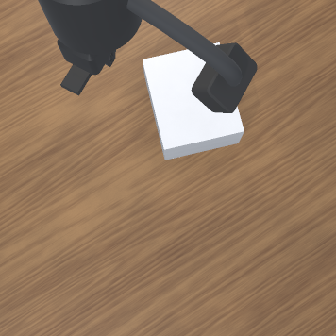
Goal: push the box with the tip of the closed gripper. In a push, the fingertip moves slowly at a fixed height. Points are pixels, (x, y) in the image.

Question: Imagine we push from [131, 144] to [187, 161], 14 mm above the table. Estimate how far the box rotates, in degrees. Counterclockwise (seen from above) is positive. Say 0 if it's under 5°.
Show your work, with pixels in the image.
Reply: In the image, it goes mostly right.
The center of mass is at [191, 102].
The push's line passes below the center of mass.
Pushing right, below the center of mass, turns it counterclockwise.
Answer: 26
